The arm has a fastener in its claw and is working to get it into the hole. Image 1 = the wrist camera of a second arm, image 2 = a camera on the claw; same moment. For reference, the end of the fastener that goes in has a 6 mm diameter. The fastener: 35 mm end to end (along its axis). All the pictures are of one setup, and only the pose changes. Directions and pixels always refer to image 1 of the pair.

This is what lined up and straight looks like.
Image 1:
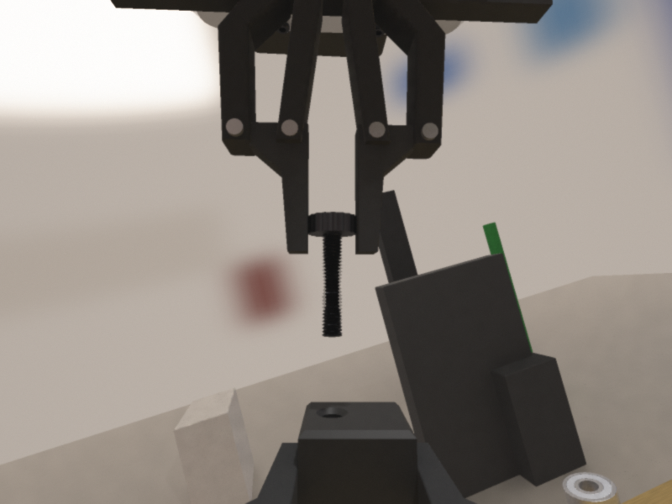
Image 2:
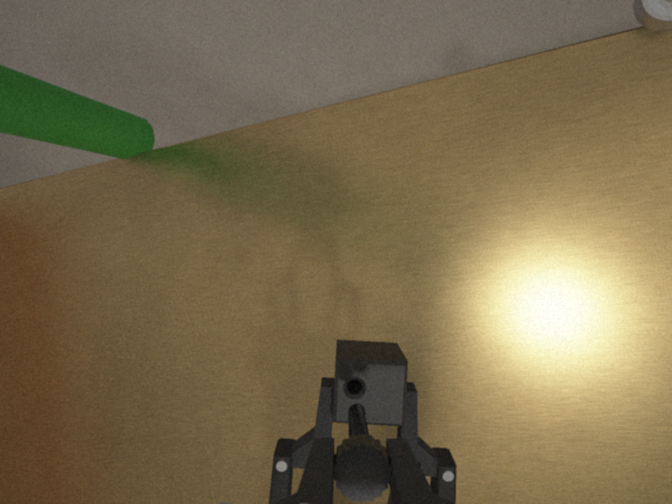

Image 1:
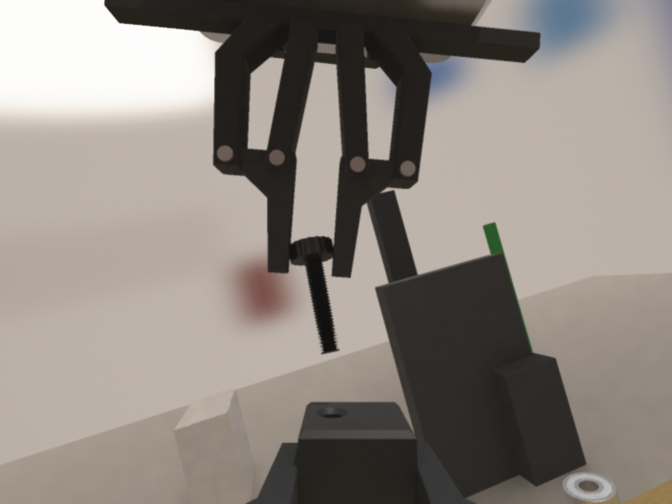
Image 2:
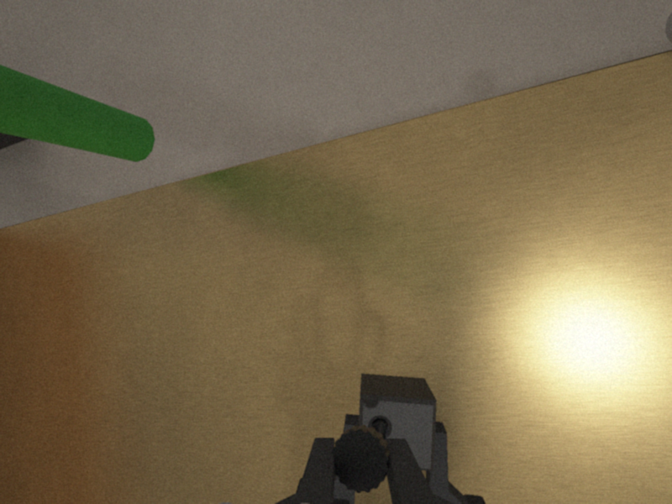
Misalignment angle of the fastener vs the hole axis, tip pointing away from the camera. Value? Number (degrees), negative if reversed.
-10

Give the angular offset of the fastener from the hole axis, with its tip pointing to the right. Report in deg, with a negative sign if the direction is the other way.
11

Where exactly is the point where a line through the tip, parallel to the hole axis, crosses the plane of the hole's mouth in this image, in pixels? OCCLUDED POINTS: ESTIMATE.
(330, 406)

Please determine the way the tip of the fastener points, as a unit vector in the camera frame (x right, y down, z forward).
[0.19, 0.95, -0.26]

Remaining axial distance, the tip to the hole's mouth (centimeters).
1.56 cm

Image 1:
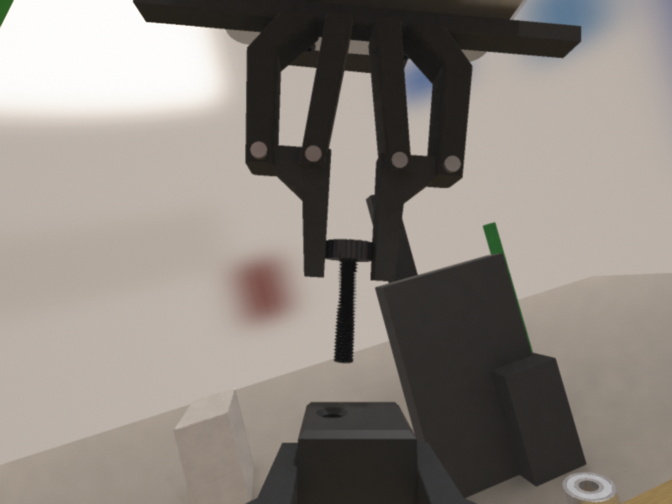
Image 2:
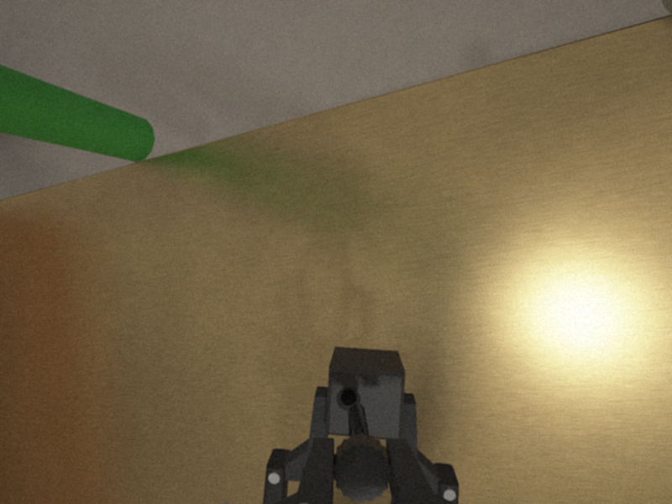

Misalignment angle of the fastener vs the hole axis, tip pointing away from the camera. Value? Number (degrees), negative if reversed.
0

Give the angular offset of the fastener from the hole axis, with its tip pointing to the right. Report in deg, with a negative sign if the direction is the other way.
-3

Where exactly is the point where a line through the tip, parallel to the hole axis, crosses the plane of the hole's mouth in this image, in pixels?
(343, 410)

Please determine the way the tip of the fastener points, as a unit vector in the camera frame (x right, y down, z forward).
[-0.06, 0.99, -0.09]

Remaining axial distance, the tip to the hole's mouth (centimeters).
1.38 cm

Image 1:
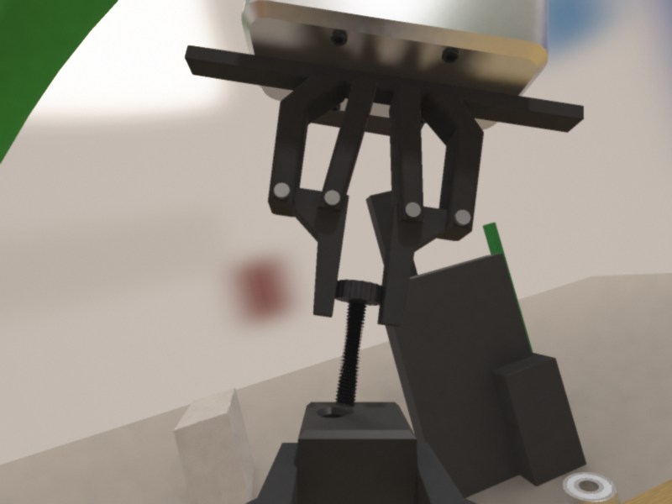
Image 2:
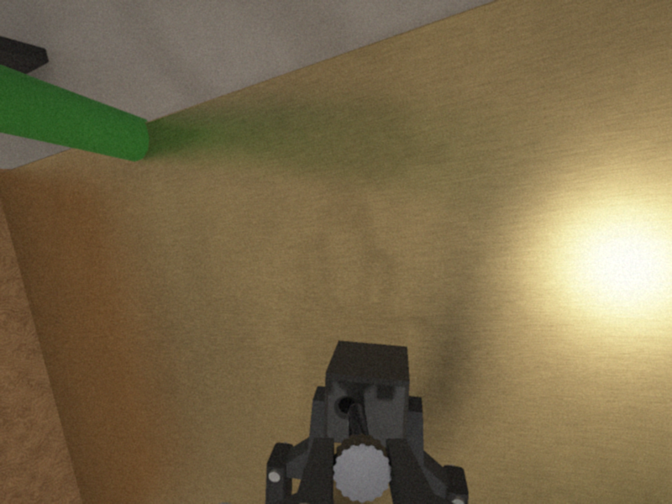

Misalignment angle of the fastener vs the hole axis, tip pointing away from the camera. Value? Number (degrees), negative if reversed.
-9

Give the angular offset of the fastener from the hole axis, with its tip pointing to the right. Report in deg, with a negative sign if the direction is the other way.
-8

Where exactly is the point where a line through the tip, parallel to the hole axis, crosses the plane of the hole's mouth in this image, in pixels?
(344, 412)

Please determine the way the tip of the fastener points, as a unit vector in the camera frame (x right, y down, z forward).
[-0.14, 0.96, -0.24]

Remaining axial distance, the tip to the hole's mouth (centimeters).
0.20 cm

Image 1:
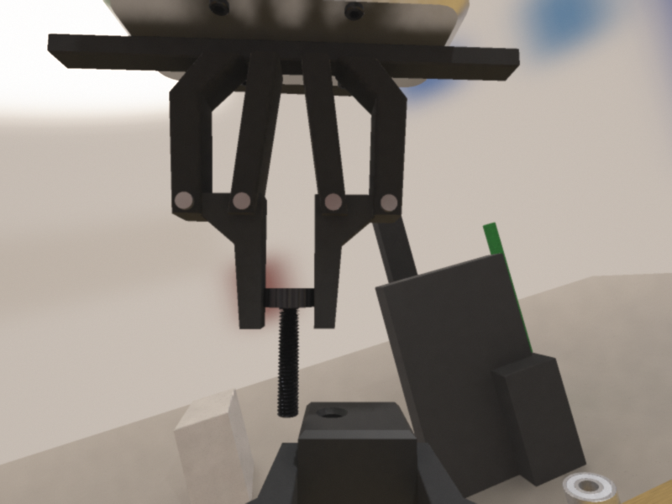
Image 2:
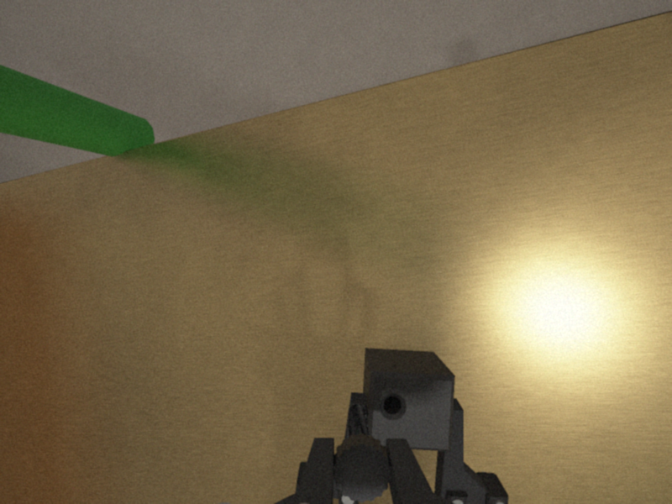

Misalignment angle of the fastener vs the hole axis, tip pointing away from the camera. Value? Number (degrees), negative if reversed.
0

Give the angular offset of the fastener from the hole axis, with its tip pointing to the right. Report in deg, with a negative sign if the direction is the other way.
0

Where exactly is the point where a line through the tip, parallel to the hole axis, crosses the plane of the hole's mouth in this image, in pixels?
(287, 415)

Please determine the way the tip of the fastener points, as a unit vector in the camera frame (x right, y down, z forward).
[0.00, 1.00, -0.10]

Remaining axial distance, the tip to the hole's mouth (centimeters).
0.02 cm
